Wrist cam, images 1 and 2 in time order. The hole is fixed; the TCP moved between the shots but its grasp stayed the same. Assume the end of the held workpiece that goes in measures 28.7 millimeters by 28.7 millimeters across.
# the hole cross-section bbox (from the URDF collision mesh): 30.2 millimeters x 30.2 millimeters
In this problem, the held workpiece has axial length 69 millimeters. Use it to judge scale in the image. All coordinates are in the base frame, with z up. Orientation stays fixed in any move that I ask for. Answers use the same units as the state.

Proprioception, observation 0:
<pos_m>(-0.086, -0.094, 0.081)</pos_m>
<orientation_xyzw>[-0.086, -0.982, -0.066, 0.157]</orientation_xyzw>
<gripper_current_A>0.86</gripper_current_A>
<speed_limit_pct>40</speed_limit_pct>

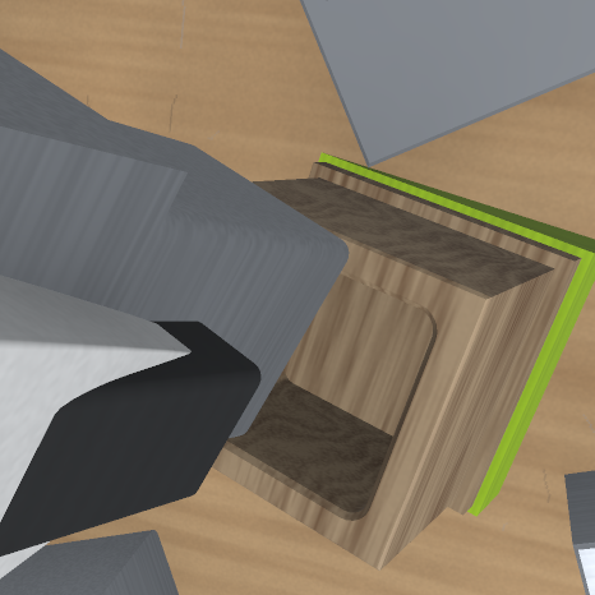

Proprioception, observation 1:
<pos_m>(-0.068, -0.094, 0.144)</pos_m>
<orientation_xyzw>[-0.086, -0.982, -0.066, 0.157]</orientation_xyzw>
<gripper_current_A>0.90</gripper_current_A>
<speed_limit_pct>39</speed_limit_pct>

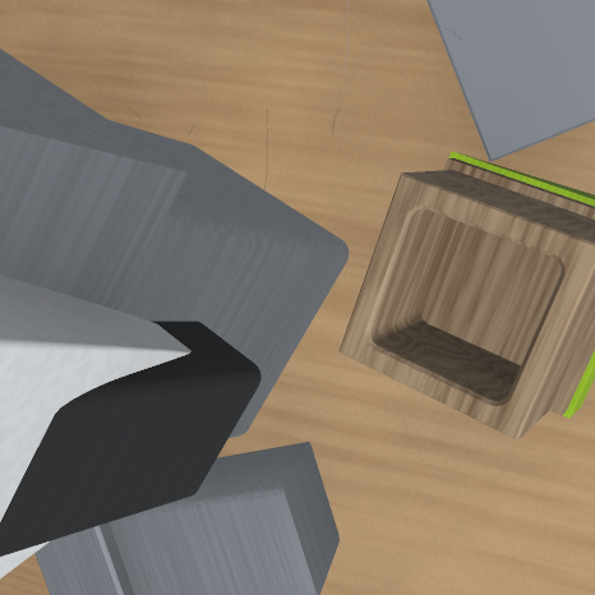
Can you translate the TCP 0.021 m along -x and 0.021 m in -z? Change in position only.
(-0.021, 0.000, -0.021)
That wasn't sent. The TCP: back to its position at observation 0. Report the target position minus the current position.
(-0.018, 0.000, -0.063)
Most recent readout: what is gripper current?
0.90 A
